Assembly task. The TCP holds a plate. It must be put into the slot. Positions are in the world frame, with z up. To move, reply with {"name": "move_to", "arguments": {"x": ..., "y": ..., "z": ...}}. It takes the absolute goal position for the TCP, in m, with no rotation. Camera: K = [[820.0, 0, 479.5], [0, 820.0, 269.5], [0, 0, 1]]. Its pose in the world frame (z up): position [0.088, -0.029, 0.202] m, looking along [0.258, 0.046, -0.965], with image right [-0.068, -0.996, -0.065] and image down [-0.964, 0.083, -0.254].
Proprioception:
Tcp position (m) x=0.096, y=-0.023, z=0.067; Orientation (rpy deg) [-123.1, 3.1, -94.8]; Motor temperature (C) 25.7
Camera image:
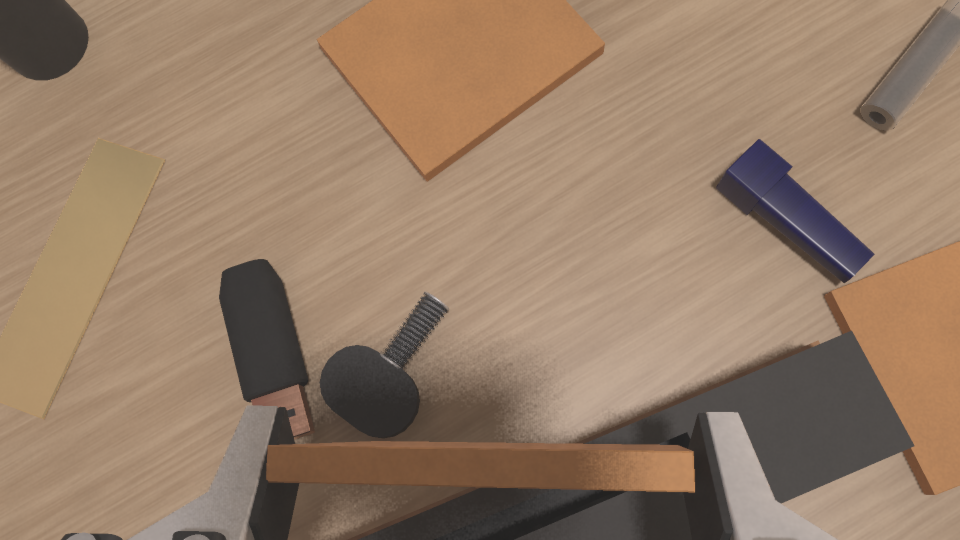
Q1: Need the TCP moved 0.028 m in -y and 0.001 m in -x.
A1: {"name": "move_to", "arguments": {"x": 0.095, "y": -0.051, "z": 0.067}}
